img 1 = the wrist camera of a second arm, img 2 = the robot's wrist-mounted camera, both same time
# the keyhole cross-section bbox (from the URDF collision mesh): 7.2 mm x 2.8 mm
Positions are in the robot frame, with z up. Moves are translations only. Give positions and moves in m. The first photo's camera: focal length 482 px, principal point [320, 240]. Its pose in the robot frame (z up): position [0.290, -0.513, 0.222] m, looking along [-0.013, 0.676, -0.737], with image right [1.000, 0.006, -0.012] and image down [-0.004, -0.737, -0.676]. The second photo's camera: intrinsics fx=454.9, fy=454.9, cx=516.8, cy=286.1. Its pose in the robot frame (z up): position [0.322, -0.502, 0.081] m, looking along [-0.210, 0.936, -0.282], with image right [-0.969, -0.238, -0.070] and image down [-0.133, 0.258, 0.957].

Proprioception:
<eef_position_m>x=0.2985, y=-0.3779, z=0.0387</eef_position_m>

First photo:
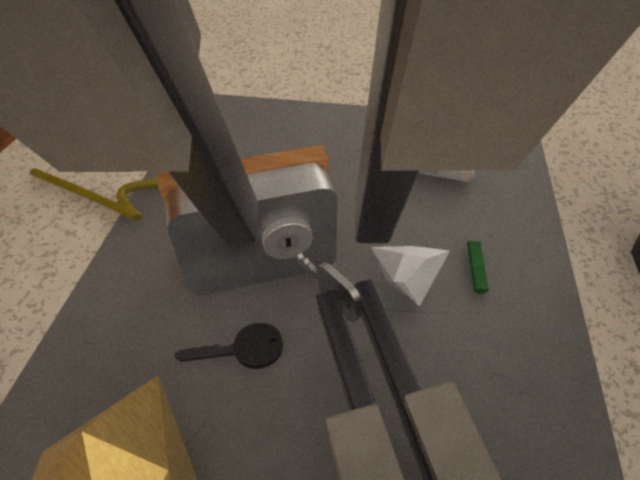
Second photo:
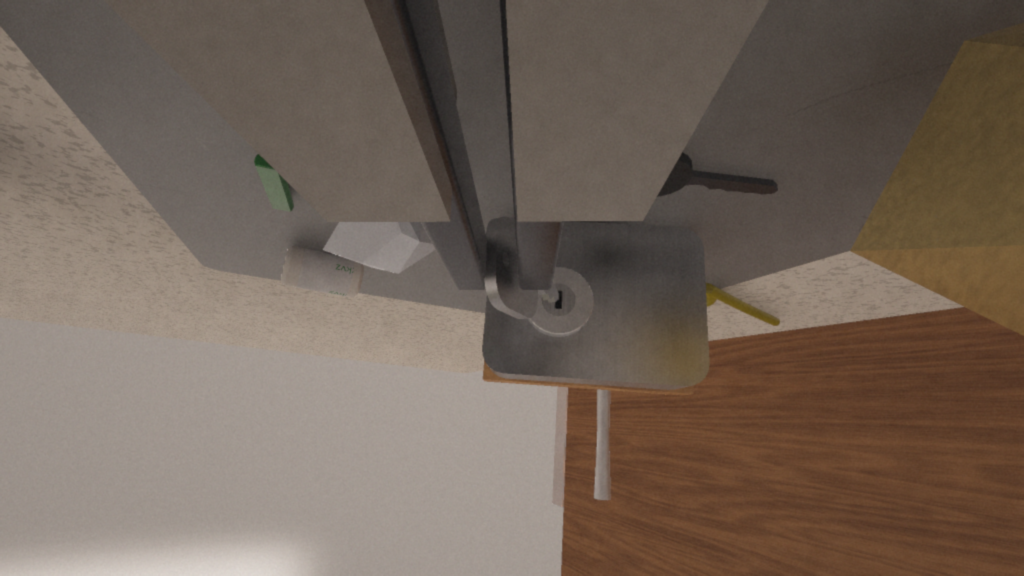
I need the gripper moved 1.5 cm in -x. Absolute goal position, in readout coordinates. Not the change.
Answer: x=0.2835, y=-0.3779, z=0.0387
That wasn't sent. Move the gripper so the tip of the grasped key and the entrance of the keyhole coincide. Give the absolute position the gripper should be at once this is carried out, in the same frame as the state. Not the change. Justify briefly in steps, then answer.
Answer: Now at x=0.2985, y=-0.3779, z=0.0387
Move by x=-0.0045, y=0.0098, z=-0.0018
x: 0.2985 - 0.0045 = 0.2940
y: -0.3779 + 0.0098 = -0.3681
z: 0.0387 - 0.0018 = 0.0369
So: x=0.2940, y=-0.3681, z=0.0369
